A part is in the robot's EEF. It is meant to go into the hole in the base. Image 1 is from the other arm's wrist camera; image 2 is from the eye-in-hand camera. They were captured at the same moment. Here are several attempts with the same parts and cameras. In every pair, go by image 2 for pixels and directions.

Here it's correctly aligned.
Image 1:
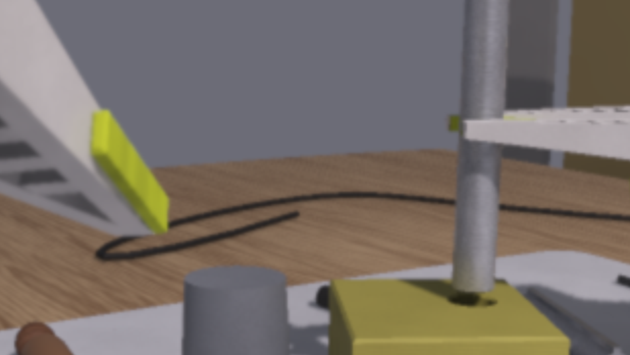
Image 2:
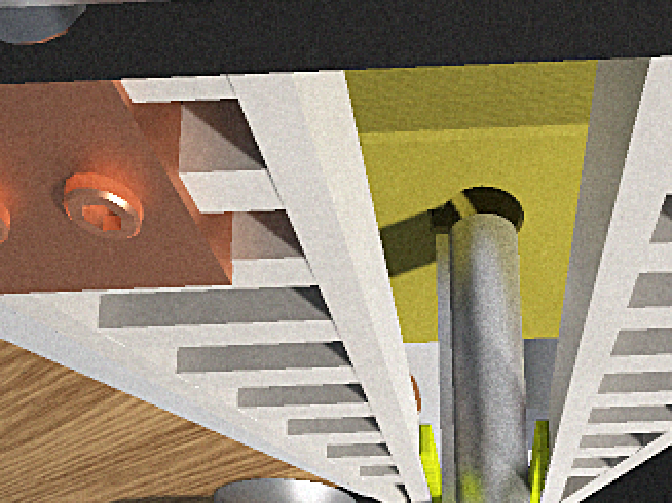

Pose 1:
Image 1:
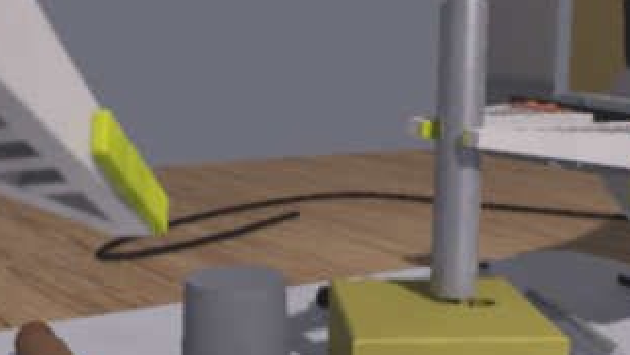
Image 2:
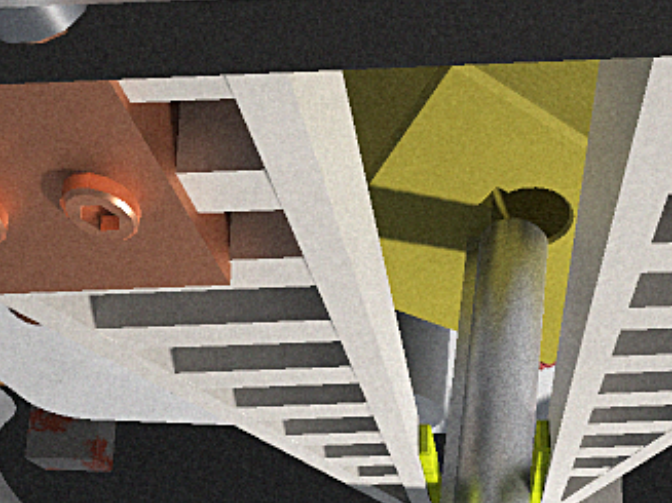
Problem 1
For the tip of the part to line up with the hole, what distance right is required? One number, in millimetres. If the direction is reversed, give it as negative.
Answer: 3
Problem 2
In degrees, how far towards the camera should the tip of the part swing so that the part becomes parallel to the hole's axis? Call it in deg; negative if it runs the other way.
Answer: 5.0
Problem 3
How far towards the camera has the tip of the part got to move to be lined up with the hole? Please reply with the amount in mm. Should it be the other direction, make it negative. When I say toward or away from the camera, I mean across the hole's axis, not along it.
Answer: 4
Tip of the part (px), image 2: (513, 243)

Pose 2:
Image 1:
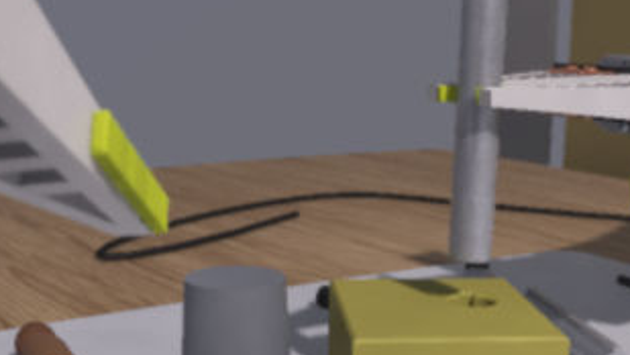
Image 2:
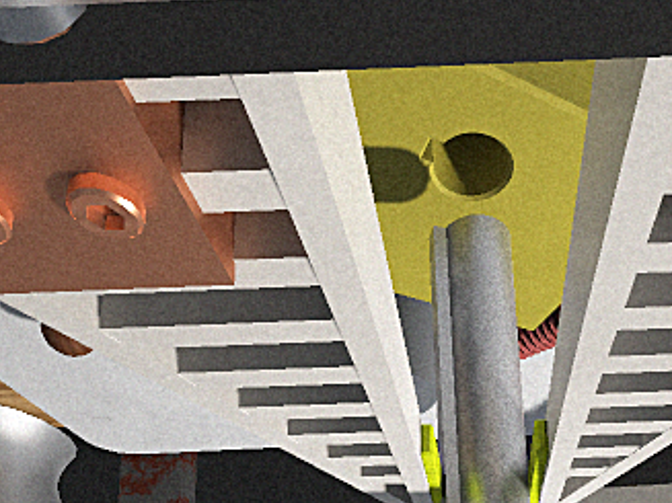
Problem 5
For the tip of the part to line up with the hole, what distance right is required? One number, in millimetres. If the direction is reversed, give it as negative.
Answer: 0
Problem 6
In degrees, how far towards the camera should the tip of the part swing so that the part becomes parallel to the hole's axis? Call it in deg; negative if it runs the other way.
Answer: 0.2
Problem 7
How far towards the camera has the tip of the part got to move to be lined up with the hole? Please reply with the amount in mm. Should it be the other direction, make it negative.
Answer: 2
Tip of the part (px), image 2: (475, 239)

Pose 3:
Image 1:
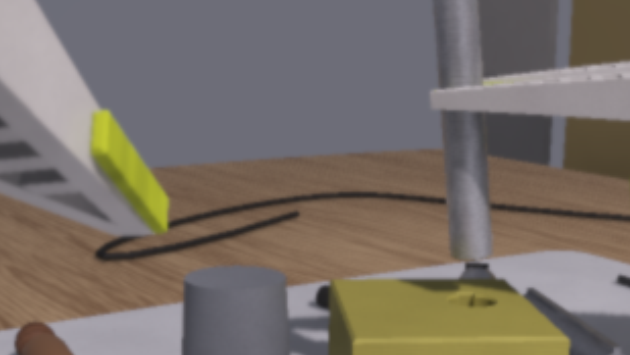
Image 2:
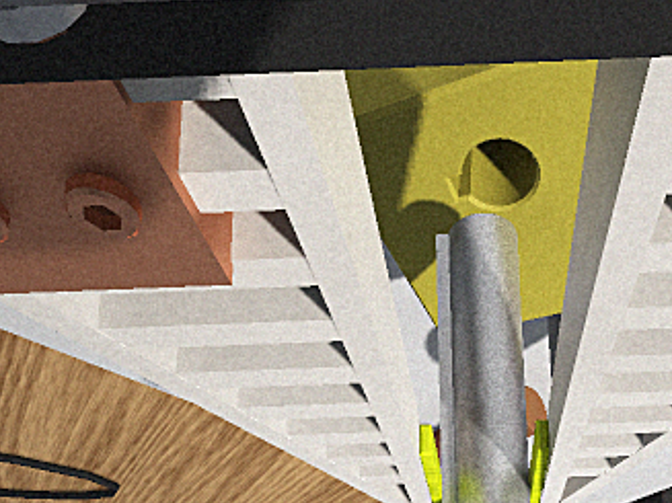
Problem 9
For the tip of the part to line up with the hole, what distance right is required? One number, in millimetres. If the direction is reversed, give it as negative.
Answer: 3
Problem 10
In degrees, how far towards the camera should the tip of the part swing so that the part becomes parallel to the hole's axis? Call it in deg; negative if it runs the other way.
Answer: -5.9
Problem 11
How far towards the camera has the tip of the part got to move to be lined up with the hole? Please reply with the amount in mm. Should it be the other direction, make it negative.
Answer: 1
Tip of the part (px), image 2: (482, 238)

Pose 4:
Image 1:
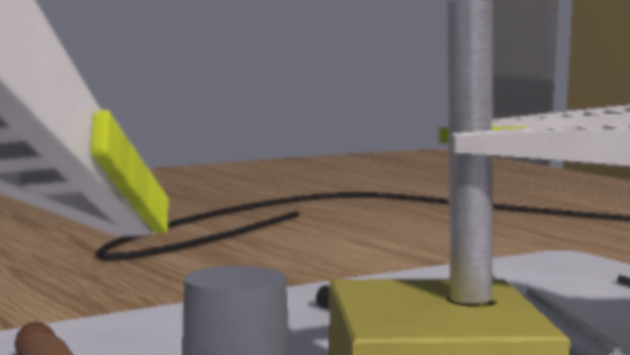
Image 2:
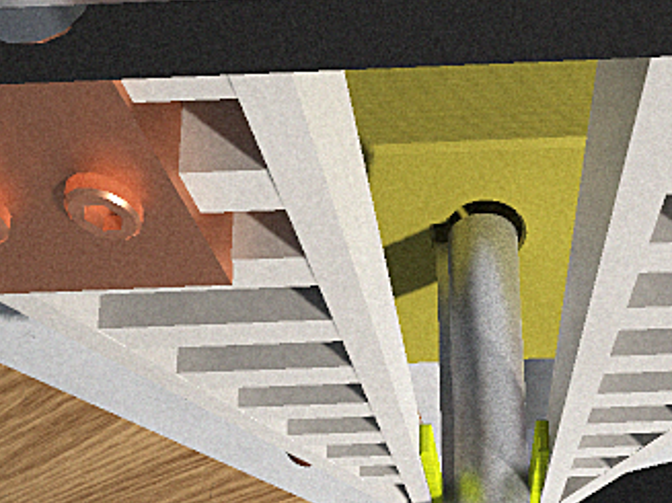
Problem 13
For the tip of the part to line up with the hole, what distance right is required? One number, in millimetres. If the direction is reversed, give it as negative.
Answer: 0
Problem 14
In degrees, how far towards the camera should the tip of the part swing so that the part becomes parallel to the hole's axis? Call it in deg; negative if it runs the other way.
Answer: -3.1
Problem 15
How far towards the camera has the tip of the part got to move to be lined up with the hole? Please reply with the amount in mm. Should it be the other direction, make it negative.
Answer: 0
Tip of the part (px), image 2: (482, 238)
